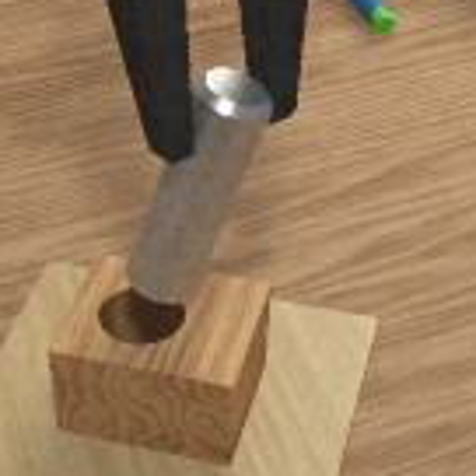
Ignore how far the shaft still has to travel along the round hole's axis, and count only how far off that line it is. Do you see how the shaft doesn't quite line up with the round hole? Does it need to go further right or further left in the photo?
It needs to go further left.
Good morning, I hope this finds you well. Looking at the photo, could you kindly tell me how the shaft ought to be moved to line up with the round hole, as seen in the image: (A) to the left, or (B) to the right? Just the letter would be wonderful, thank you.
A
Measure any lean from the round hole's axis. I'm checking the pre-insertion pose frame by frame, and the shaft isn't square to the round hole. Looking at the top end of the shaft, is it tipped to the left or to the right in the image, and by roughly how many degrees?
To the right, about 19°
